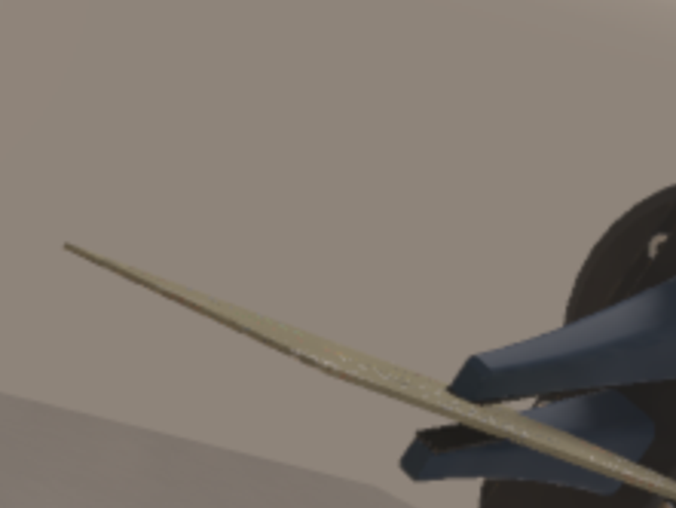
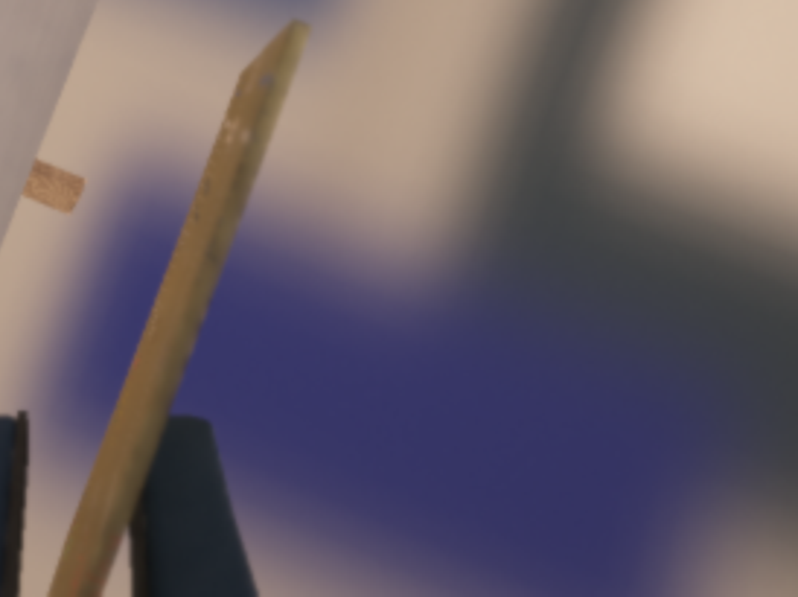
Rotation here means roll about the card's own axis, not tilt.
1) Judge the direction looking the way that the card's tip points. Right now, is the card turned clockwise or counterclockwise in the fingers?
Clockwise
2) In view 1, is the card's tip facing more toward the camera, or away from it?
Toward
